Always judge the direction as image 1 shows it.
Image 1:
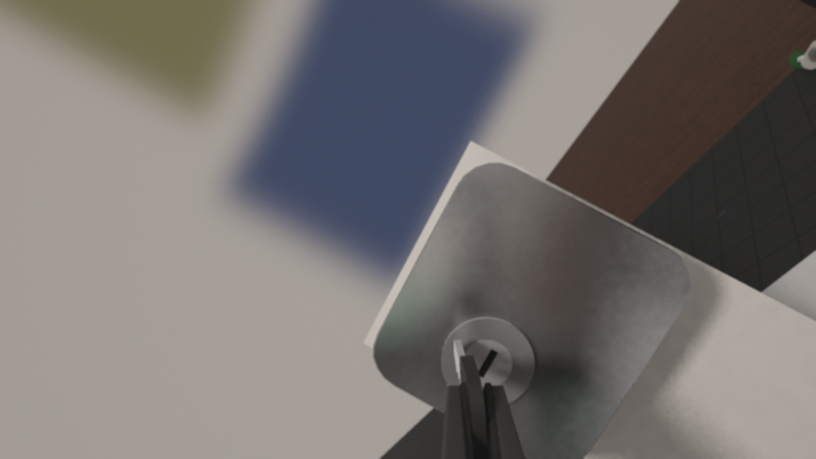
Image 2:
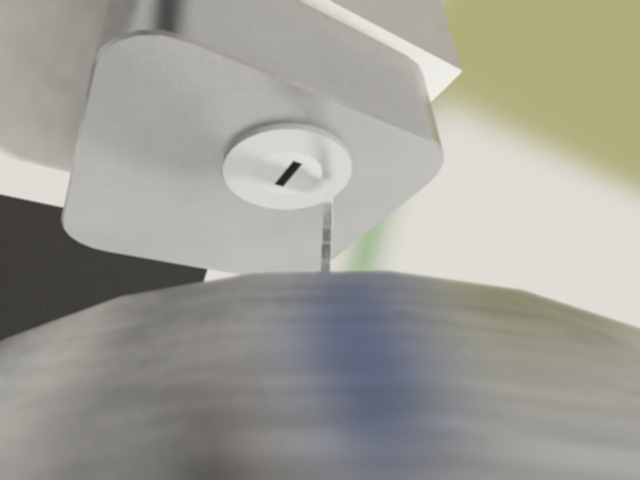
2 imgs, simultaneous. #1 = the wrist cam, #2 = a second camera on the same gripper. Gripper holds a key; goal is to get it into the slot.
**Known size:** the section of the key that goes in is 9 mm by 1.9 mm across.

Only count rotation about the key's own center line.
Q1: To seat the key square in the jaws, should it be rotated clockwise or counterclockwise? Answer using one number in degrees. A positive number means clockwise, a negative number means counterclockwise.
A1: 4

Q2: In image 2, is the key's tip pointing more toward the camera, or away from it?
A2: away

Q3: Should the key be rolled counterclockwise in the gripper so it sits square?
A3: no
